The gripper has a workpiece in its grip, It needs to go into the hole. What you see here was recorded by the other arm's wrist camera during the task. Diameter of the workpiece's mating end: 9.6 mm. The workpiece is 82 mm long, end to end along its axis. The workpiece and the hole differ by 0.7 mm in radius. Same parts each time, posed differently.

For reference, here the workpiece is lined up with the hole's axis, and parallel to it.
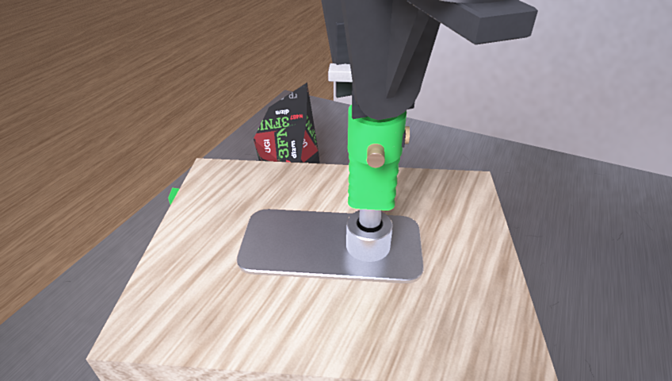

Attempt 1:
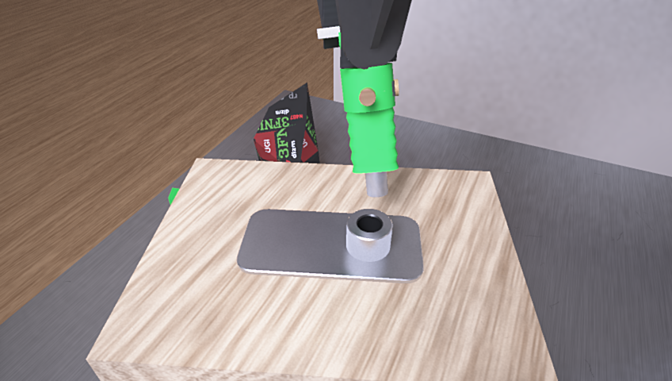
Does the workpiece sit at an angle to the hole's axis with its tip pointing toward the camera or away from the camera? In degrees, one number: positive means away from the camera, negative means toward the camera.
-20
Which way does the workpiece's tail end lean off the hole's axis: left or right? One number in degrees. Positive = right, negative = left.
-9
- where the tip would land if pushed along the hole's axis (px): (376, 211)

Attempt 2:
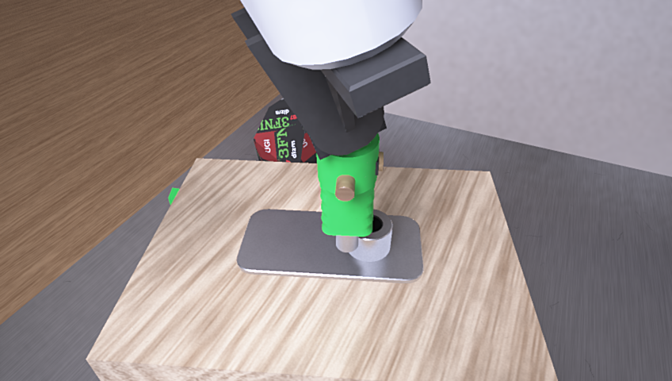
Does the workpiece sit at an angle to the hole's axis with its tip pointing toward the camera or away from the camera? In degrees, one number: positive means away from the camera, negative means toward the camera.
4
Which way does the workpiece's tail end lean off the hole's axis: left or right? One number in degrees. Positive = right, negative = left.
-1
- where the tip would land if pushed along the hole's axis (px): (347, 246)

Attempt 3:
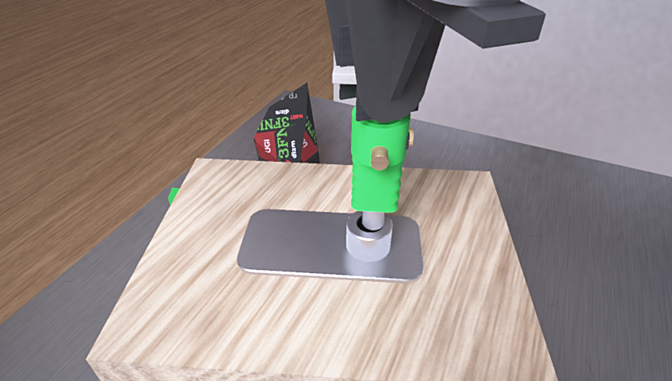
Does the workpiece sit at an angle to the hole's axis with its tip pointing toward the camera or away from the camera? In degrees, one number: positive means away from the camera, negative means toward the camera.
0
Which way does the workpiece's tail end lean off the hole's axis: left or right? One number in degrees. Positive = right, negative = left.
0
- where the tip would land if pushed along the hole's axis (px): (372, 224)

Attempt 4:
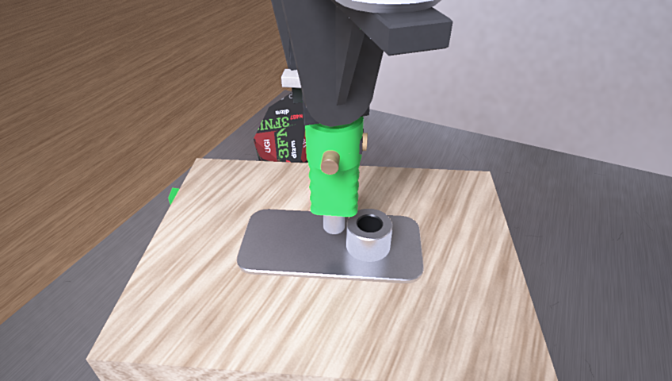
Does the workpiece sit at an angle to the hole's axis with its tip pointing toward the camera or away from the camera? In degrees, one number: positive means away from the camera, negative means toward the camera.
0
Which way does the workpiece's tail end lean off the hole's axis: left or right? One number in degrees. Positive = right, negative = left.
0
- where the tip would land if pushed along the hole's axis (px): (334, 227)

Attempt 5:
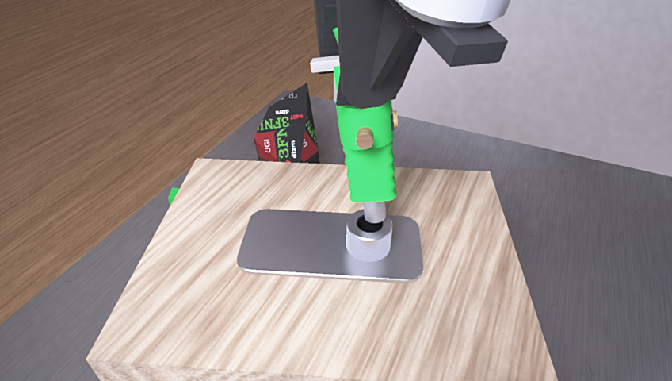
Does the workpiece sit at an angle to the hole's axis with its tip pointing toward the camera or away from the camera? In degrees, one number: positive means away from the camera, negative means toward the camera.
-8
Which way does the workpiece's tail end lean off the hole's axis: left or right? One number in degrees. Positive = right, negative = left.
-8
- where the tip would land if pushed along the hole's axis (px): (374, 221)

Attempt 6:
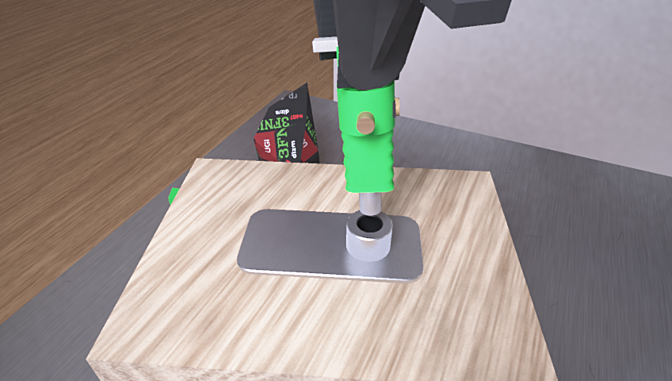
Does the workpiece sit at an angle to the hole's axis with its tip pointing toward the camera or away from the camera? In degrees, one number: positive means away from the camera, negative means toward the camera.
-9
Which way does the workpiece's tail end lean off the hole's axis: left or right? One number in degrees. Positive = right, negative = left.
-6
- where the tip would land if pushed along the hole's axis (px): (369, 226)

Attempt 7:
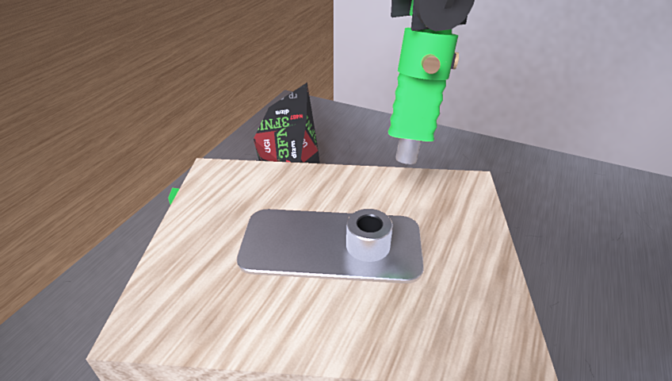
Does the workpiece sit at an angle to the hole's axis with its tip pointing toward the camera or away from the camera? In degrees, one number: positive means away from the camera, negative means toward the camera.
-15
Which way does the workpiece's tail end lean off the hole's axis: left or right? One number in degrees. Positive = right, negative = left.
4
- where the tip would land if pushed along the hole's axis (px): (401, 195)
